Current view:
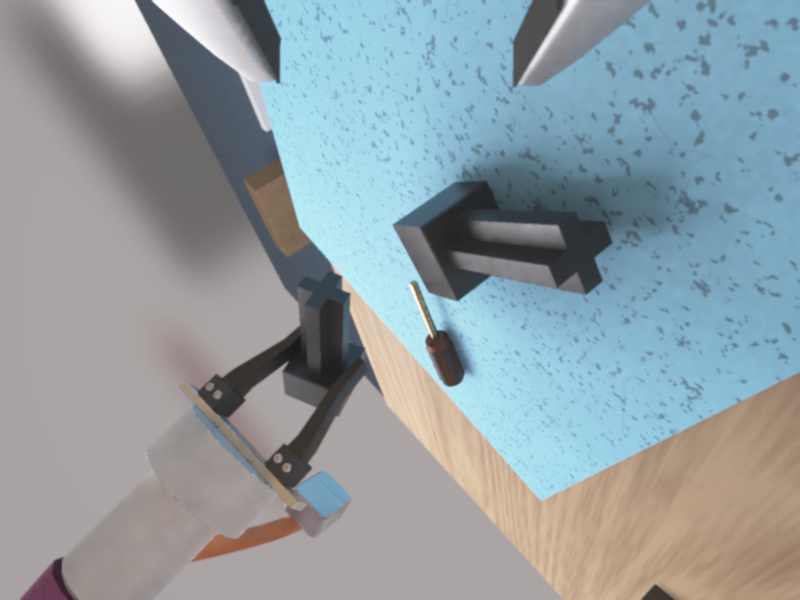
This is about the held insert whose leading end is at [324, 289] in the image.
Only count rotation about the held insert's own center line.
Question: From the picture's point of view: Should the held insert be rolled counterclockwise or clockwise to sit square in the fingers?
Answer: clockwise

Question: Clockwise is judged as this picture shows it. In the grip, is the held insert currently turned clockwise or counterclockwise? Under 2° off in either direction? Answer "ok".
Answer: counterclockwise

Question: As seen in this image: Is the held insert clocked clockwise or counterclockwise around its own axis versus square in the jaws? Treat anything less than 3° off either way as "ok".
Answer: counterclockwise

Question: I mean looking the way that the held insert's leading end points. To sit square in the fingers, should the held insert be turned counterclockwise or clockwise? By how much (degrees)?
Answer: 20° counterclockwise
